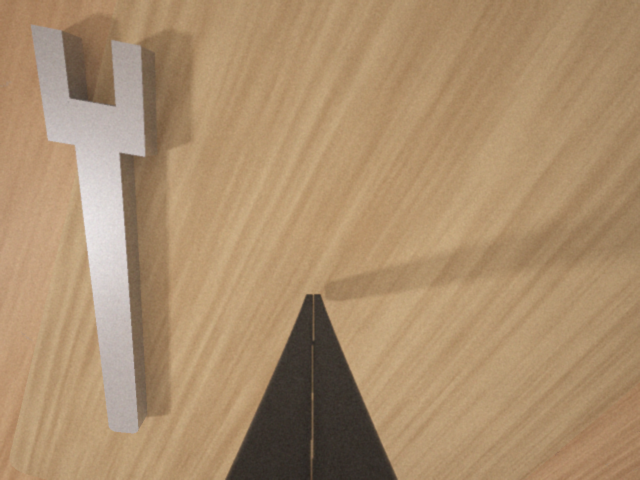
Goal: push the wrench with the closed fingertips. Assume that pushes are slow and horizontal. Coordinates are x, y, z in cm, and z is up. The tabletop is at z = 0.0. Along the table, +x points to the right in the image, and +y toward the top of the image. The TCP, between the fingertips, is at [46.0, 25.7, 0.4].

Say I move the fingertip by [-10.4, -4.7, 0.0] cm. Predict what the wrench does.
It slides, and turns clockwise by about 15° (seen from above).

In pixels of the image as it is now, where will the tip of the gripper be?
[80, 394]

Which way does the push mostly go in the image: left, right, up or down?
left

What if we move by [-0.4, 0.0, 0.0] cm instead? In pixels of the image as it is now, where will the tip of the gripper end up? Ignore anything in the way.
[303, 302]
